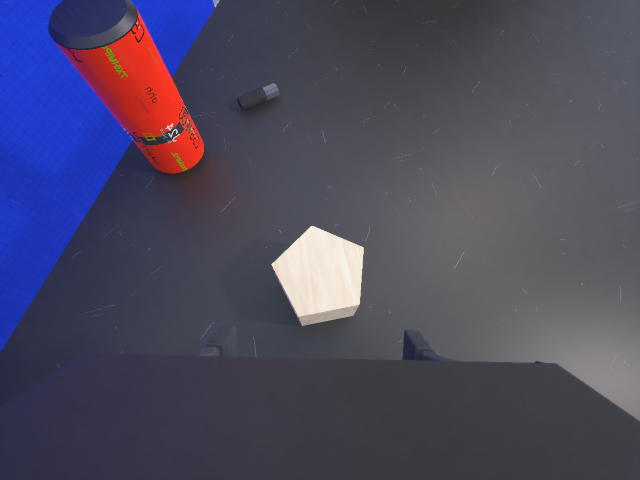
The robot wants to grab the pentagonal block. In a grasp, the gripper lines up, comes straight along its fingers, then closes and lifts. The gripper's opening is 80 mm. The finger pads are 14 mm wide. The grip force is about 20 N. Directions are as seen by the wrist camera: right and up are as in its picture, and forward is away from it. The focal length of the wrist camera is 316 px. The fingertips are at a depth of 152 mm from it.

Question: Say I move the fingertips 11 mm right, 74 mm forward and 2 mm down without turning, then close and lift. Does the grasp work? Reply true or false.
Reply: false

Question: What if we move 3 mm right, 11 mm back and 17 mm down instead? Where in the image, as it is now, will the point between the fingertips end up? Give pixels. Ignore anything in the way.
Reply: (325, 390)
